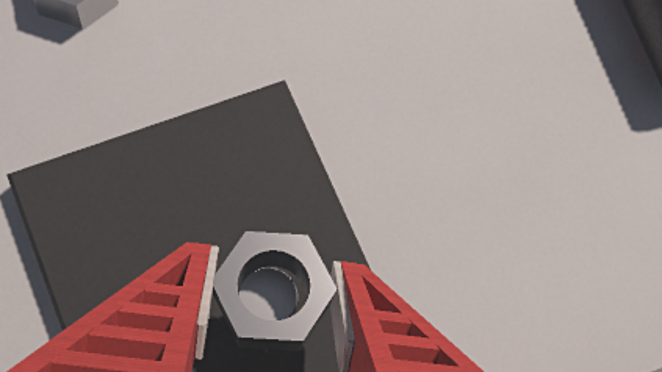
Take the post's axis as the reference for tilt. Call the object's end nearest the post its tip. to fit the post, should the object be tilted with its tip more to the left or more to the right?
left
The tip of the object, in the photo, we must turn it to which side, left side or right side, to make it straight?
left
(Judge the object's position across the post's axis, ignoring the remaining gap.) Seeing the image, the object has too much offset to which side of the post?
The right
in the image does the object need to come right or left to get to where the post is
left
